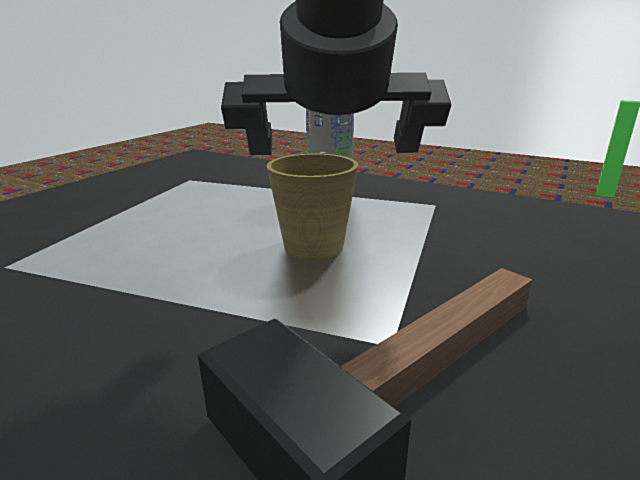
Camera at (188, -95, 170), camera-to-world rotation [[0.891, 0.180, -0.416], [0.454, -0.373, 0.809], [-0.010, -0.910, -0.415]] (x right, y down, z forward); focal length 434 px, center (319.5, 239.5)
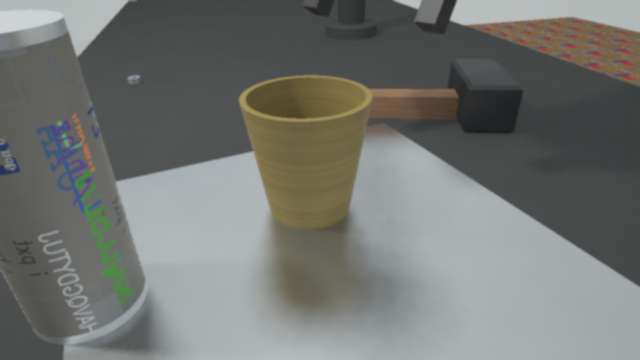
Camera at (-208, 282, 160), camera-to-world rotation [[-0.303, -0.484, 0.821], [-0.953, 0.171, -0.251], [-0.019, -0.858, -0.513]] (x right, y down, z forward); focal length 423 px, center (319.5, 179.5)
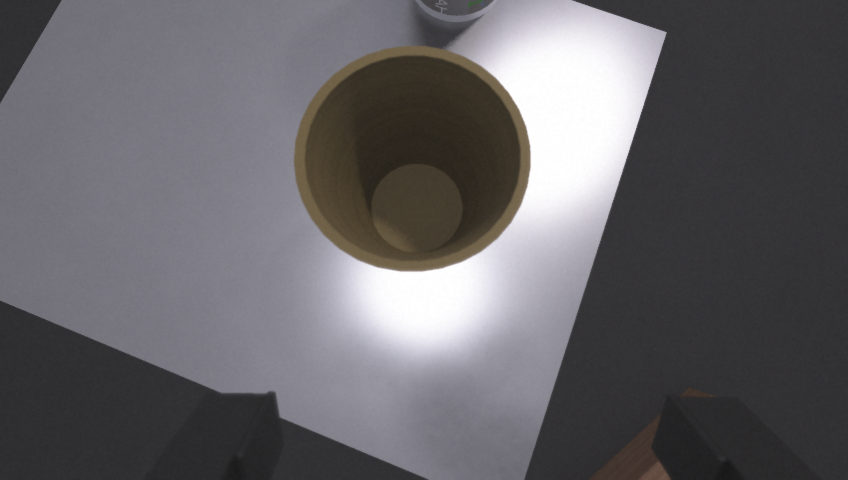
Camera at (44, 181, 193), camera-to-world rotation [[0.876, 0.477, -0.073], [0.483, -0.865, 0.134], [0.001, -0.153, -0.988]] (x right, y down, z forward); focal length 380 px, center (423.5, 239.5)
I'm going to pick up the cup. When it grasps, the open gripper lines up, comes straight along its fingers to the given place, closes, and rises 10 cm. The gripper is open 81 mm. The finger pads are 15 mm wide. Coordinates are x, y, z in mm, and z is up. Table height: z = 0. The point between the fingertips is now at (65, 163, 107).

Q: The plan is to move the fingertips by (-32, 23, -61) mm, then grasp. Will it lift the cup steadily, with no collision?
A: No
